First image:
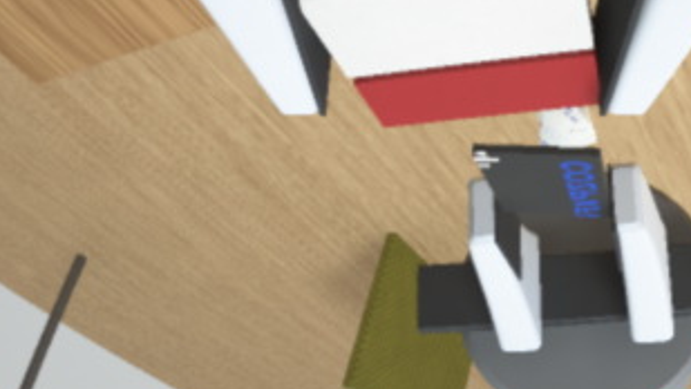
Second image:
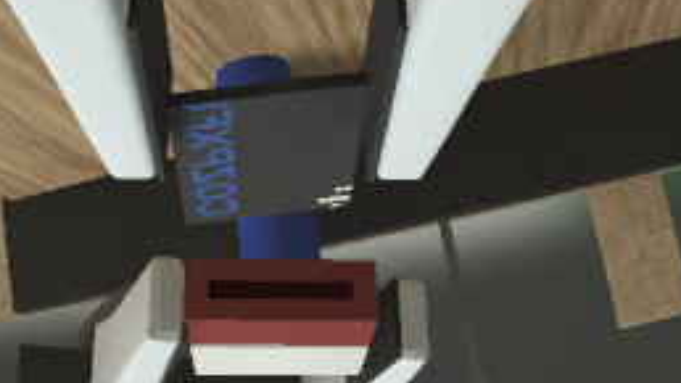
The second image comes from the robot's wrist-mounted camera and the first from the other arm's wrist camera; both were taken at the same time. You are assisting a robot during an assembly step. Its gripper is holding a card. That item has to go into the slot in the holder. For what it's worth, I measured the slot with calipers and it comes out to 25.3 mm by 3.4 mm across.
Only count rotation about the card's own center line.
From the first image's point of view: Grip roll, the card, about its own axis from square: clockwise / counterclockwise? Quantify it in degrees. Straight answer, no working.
8.3° clockwise
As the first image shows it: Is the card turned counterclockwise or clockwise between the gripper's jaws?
Clockwise
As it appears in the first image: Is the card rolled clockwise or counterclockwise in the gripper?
Clockwise
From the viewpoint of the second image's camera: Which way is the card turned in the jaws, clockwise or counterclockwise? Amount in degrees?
8.3° counterclockwise
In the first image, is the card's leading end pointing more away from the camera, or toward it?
Toward
